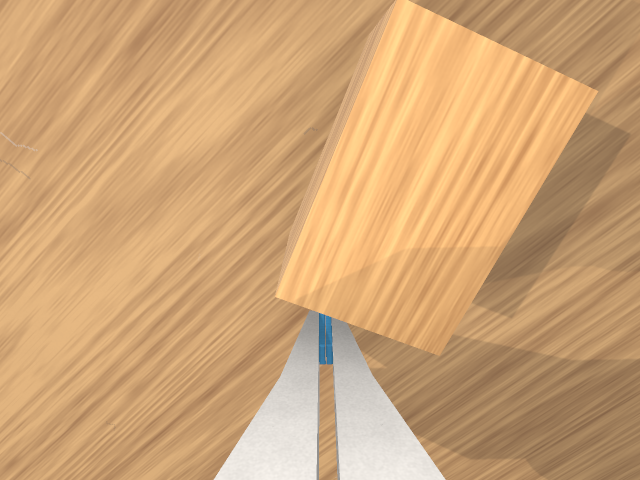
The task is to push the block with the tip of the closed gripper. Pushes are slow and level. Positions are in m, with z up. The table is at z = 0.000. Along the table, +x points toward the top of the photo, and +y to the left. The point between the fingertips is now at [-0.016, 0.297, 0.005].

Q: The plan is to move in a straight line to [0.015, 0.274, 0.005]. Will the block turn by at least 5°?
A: Yes

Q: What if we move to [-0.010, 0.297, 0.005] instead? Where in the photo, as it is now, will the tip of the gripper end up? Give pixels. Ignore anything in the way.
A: [325, 305]
